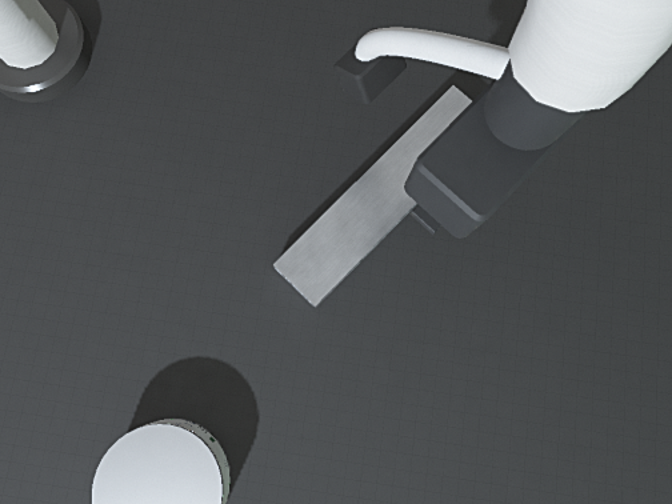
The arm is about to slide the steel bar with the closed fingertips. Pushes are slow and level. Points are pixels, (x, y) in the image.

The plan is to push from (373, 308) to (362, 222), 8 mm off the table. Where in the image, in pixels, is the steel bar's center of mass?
(385, 194)

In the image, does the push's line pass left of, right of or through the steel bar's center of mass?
Left of it

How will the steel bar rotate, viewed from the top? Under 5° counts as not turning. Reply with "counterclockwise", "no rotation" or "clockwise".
clockwise
